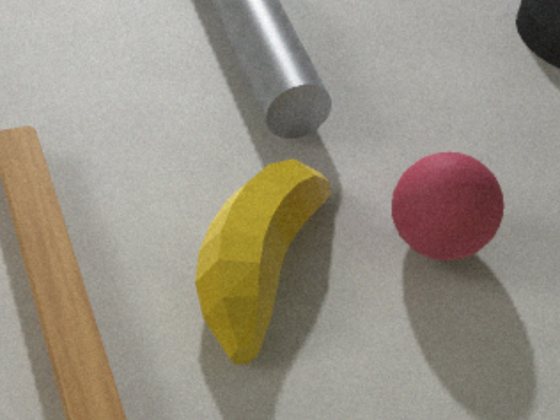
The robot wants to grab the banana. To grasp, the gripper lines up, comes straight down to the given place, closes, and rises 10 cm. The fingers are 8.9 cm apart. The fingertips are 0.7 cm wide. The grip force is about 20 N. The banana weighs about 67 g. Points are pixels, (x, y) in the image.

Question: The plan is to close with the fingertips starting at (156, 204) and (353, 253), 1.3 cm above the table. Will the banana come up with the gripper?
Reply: Yes
